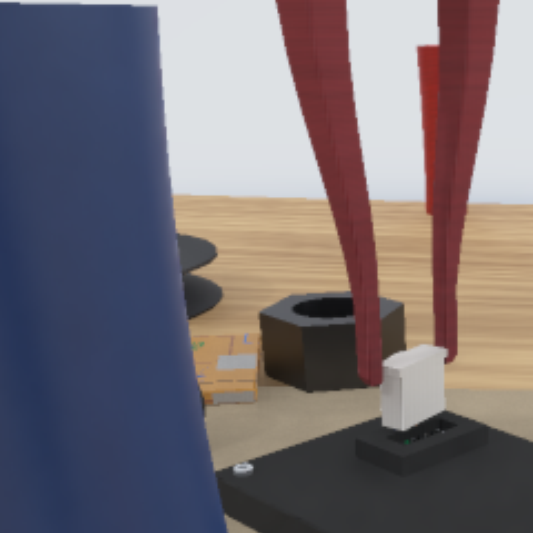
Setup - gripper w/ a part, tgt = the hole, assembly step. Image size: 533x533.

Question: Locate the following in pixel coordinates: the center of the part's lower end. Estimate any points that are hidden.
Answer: (414, 418)
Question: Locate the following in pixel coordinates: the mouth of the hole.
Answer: (422, 431)
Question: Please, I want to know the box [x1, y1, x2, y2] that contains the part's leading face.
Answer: [381, 405, 446, 432]
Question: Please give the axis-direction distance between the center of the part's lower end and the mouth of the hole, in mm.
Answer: 1.8 mm
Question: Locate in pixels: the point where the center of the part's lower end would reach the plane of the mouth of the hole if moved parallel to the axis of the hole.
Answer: (414, 425)
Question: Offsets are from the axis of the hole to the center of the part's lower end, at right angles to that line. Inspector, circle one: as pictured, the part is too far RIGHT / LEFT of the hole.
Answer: Left
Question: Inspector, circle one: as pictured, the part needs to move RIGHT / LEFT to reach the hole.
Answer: Right
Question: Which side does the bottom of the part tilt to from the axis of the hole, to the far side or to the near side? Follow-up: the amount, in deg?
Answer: 0°
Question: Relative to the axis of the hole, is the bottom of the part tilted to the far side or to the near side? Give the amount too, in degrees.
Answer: 0°
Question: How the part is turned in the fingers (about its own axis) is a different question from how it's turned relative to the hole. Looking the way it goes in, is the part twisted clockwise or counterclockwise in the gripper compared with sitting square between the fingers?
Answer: It's twisted counterclockwise in the gripper.
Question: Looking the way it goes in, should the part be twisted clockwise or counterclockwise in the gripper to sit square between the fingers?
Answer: It should be twisted clockwise in the gripper.
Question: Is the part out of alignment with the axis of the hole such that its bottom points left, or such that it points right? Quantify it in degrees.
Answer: 0°
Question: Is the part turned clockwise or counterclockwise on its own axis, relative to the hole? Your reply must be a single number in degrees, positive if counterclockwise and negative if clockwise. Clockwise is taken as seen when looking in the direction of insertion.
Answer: 12
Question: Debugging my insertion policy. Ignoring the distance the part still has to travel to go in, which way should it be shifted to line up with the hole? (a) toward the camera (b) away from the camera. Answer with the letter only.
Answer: a
